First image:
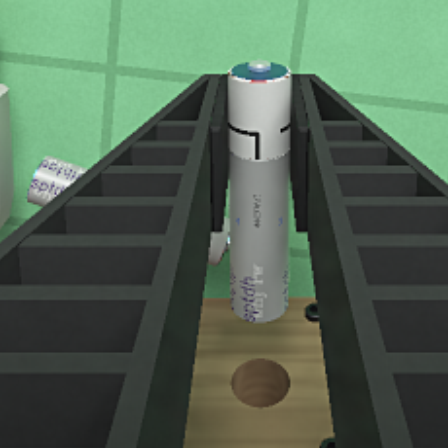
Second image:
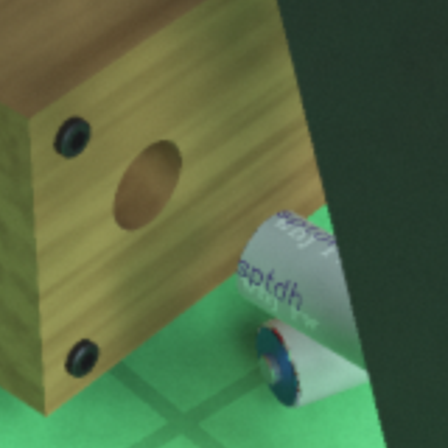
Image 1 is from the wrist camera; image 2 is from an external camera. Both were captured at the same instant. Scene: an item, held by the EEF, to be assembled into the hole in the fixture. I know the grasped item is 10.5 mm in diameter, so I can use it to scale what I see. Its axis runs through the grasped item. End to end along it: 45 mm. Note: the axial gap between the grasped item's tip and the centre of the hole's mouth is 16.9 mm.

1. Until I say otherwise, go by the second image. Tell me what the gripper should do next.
It's lined up and straight, so push it straight in.
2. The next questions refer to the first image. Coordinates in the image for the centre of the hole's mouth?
[260, 381]
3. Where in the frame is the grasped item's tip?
[259, 303]
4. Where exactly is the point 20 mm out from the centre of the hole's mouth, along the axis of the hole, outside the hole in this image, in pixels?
[260, 287]
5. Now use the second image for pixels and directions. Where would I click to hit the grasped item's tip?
[266, 253]
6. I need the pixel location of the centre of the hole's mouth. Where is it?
[147, 185]
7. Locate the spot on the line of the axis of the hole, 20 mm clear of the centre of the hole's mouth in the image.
[287, 267]
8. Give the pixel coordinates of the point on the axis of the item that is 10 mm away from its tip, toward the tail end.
[339, 296]
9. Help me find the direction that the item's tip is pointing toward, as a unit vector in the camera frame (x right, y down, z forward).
[-0.72, -0.42, 0.55]
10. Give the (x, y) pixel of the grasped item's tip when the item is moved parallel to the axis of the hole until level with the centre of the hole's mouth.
[149, 184]
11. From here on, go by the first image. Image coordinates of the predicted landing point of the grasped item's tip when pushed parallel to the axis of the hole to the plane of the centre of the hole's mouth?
[259, 382]
